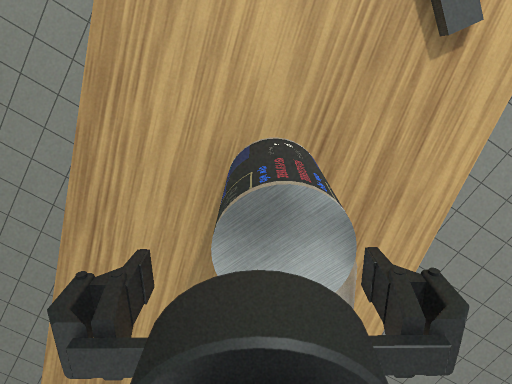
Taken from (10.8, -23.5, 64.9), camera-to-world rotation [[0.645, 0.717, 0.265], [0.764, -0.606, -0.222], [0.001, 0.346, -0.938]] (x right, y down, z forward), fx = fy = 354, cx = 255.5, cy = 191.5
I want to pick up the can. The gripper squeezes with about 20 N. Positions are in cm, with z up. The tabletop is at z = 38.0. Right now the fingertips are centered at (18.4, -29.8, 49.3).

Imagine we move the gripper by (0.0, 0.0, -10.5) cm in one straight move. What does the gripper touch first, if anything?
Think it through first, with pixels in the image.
Path of the gripper's tip: (257, 267) to (256, 194)
Height above the table: 11.3 cm to 0.7 cm
After 5.8 cm, the body of the gripper hits the can at (211, 254).
Answer: The can

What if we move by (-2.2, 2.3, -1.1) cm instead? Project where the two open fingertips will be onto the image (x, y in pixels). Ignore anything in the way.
(158, 201) and (370, 199)

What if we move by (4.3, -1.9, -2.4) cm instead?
(192, 309) and (365, 308)

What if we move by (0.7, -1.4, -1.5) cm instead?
(151, 275) and (342, 273)

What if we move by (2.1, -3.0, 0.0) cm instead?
(142, 324) and (339, 322)
